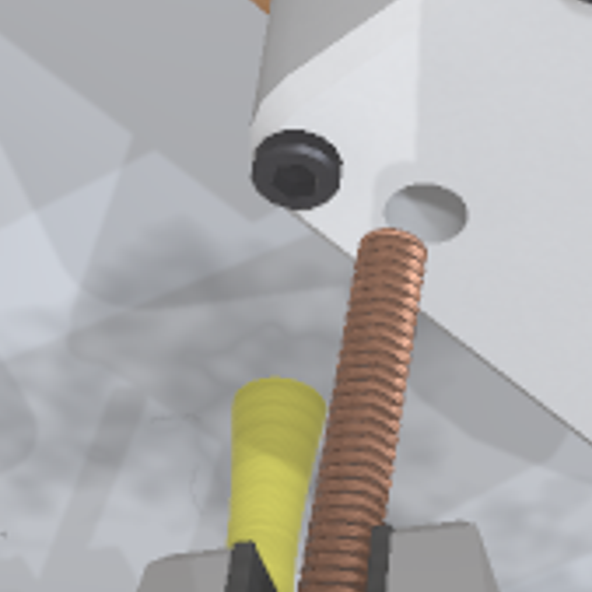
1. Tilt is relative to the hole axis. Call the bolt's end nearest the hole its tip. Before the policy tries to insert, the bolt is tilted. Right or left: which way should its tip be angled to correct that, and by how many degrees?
Left, 4 degrees
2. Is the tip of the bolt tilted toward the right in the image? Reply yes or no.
yes
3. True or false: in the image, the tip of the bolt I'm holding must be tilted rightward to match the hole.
False
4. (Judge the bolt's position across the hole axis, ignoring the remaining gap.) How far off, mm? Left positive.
2.2 mm
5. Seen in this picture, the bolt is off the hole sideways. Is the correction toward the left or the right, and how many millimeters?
Toward the right, 2.2 mm
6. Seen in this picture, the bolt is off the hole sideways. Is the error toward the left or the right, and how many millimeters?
Toward the left, 2.2 mm
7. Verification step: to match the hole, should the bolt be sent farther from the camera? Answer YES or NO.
YES
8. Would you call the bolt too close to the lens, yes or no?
Yes
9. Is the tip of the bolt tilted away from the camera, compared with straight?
No
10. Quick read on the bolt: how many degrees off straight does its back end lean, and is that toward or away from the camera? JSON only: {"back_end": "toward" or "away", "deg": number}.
{"back_end": "away", "deg": 10}
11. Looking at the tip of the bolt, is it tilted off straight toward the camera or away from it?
Toward
